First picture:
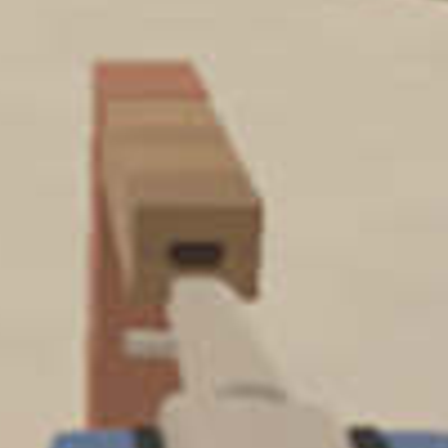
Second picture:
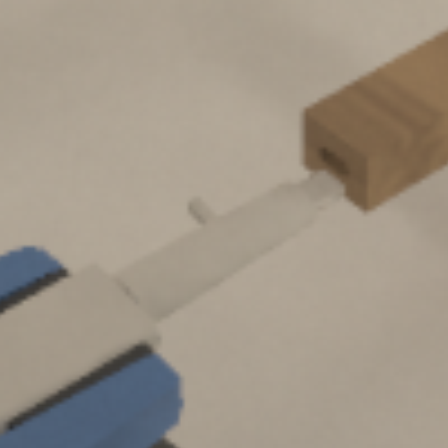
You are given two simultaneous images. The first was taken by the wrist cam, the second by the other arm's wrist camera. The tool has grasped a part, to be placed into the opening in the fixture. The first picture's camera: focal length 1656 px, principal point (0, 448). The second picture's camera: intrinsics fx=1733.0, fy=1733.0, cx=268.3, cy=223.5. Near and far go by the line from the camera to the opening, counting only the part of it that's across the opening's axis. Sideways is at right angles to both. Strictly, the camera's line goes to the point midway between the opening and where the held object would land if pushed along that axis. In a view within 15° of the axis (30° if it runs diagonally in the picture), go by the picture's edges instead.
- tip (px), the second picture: (333, 182)
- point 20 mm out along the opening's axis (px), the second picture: (198, 240)
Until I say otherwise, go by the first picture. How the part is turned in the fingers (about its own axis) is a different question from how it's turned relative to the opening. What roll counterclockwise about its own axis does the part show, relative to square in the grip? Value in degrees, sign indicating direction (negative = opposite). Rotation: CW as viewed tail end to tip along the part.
-6
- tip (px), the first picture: (196, 288)
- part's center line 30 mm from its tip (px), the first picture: (246, 424)
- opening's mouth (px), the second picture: (334, 162)
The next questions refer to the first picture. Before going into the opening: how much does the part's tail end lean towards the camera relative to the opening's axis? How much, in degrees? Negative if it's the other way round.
0
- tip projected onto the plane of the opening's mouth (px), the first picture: (196, 287)
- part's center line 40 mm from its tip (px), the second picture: (52, 346)
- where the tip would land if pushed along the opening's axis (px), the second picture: (334, 181)
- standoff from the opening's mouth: 0.2 mm
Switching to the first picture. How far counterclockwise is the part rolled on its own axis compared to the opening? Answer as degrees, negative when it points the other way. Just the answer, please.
-6
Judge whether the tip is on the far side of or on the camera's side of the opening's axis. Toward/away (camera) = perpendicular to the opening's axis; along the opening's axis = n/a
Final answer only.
far side
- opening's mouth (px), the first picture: (196, 254)
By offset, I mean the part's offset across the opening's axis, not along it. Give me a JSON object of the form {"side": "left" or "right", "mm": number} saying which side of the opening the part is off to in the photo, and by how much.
{"side": "left", "mm": 1.0}
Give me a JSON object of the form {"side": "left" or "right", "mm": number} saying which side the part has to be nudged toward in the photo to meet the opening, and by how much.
{"side": "right", "mm": 1.0}
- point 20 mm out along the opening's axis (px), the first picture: (226, 336)
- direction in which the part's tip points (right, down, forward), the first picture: [-0.01, -0.41, 0.91]
